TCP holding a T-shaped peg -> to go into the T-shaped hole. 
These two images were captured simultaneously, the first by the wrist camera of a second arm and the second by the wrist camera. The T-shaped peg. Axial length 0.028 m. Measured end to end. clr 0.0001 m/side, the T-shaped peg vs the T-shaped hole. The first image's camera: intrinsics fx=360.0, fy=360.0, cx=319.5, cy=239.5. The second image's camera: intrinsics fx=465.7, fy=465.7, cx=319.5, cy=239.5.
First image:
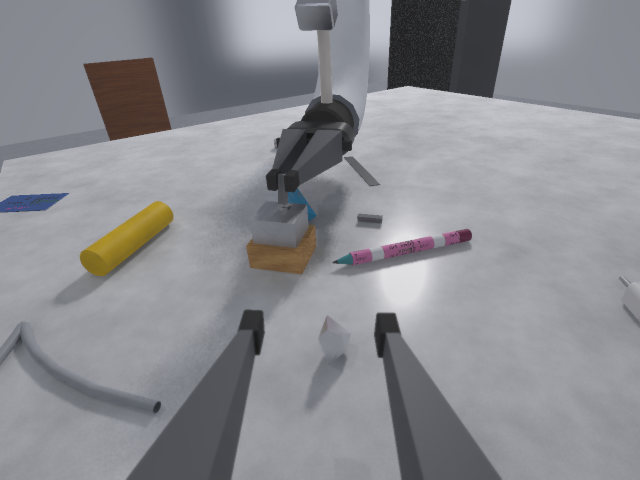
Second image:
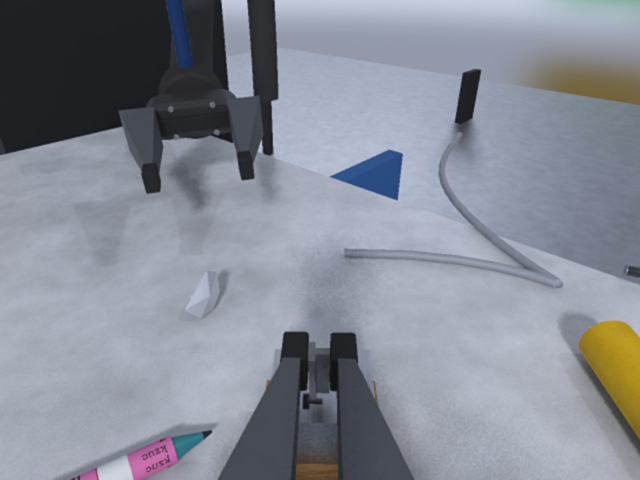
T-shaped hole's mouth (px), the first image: [286, 207]
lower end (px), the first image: [282, 203]
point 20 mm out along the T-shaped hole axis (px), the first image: [284, 187]
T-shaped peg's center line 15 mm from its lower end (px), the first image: [282, 187]
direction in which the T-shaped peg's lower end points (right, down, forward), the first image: [-0.04, 0.94, 0.33]
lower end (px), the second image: [319, 390]
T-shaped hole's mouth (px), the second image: [312, 401]
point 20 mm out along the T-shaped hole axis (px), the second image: [312, 364]
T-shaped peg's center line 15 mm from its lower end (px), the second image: [319, 370]
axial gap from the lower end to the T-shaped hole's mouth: 4.4 mm
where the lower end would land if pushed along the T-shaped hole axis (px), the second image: [319, 397]
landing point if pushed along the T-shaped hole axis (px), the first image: [283, 208]
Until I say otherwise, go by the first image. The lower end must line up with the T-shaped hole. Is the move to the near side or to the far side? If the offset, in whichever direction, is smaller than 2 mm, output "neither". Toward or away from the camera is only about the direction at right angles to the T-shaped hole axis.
neither
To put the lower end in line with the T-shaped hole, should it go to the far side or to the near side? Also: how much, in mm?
0.5 mm to the far side
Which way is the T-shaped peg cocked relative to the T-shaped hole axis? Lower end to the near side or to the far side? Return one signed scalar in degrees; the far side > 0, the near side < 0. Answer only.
-11.9
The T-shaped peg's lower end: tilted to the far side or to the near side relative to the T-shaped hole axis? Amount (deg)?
11.9° to the near side
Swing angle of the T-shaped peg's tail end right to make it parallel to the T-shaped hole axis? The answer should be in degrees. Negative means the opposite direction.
-6.4
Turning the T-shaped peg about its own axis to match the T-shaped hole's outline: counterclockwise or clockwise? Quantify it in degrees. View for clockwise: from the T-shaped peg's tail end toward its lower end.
0.8° counterclockwise
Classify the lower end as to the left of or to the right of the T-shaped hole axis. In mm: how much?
3.2 mm left
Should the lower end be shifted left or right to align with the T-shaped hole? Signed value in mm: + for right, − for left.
+3.2
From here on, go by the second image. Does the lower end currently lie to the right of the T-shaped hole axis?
yes
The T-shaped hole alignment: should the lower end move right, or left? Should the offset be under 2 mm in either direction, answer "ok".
left
